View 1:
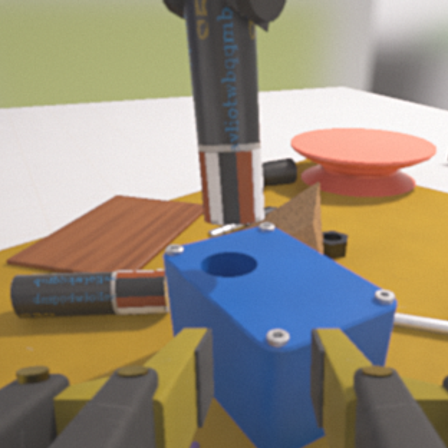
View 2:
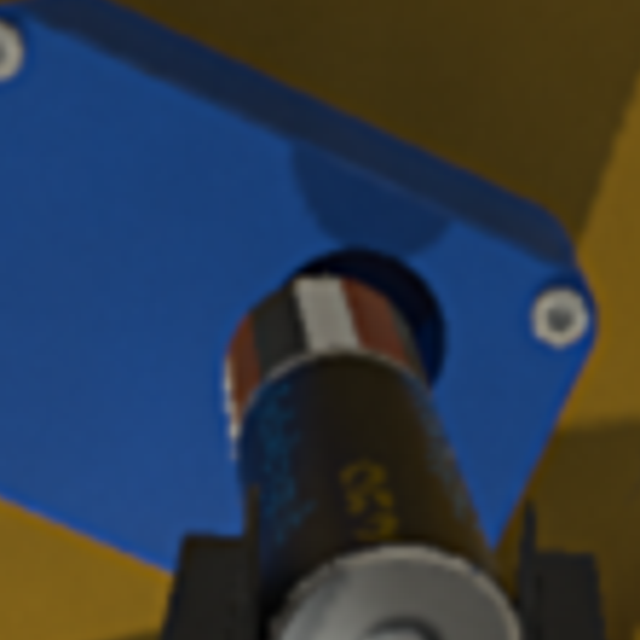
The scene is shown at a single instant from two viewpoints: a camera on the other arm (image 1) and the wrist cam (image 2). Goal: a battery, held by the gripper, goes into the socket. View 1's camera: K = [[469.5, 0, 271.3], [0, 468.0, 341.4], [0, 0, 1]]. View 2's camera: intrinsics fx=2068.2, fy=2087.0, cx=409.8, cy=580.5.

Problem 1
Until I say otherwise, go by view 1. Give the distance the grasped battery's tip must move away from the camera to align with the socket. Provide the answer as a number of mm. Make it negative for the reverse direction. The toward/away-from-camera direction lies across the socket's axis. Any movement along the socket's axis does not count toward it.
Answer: +2.4
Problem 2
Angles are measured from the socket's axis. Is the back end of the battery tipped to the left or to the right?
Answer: left
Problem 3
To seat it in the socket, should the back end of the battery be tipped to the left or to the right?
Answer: right
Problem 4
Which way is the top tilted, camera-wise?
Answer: Away from the camera.
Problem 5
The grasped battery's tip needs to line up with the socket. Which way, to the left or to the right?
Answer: Left
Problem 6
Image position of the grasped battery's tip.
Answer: (234, 219)
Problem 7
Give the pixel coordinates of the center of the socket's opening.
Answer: (229, 264)
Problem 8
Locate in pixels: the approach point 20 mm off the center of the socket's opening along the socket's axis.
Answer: (227, 212)
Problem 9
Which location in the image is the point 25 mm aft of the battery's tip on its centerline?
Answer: (228, 142)
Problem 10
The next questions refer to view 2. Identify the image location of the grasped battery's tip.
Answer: (320, 369)
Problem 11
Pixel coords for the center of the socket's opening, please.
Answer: (356, 340)
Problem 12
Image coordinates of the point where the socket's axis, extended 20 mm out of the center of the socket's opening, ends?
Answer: (350, 378)
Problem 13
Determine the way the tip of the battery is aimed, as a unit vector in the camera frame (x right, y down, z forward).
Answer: [-0.12, -0.43, 0.90]
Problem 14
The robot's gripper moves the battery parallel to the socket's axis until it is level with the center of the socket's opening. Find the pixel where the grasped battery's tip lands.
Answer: (327, 335)
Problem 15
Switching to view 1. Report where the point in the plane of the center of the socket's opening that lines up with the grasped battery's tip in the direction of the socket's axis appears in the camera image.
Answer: (235, 266)
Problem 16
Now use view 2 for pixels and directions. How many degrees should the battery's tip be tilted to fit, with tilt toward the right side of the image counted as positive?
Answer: 7°
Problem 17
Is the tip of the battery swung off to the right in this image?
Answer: No.
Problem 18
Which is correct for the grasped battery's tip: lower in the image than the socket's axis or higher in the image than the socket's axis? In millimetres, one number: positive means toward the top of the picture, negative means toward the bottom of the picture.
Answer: +0.5
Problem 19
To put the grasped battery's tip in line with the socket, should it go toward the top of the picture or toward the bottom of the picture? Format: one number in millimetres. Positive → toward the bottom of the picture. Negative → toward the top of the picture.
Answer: +0.5
